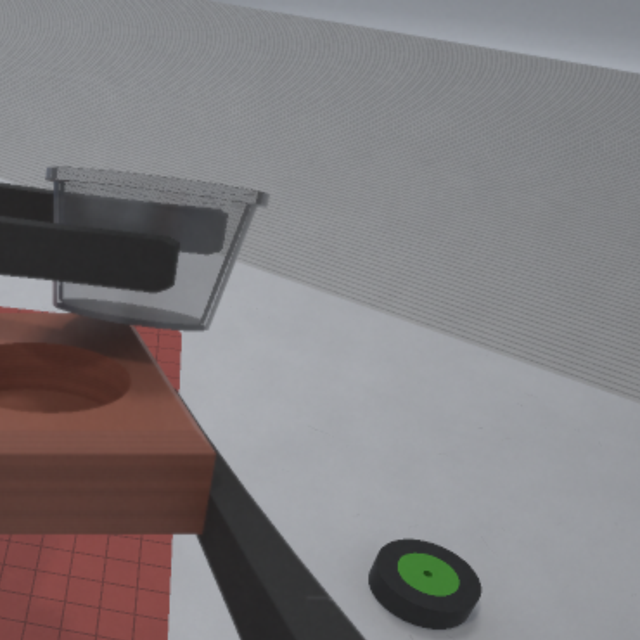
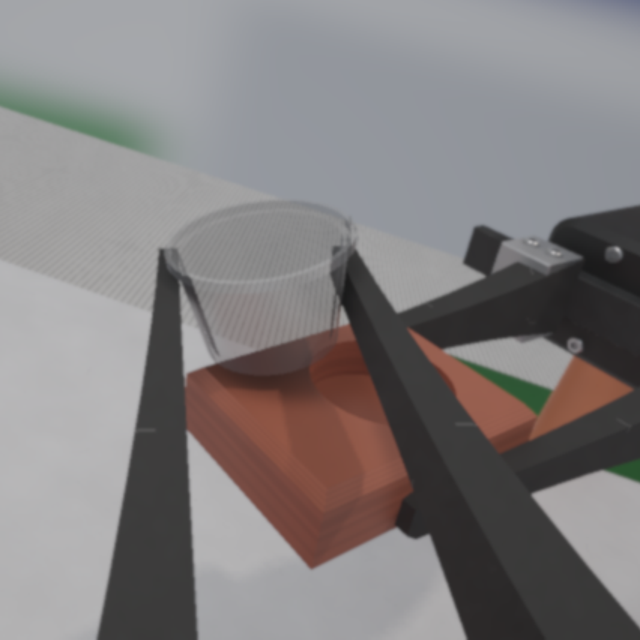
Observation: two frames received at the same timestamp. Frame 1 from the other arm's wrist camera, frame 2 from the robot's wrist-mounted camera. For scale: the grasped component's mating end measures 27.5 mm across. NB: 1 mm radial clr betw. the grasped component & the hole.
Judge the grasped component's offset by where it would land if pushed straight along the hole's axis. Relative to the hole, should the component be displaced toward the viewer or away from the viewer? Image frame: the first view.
Toward the viewer
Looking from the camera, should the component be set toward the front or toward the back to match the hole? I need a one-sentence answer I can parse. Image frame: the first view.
It should be set toward the front.
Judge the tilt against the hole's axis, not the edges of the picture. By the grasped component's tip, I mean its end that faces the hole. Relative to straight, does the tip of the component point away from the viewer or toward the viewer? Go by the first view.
toward
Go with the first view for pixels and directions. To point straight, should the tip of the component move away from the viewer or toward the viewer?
away
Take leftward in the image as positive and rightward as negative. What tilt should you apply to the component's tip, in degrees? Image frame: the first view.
-5°
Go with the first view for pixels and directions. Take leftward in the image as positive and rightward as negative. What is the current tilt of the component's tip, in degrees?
5°
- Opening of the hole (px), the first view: x=39, y=374
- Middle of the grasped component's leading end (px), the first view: x=129, y=315
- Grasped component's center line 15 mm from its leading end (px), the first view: x=146, y=230
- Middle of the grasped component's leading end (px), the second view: x=271, y=336
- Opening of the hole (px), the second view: x=381, y=379
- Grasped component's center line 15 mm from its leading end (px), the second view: x=263, y=273
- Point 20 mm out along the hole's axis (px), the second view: x=402, y=295
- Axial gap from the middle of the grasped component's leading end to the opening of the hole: 5 mm
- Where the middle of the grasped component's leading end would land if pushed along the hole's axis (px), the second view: x=268, y=354
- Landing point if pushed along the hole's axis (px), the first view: x=126, y=340
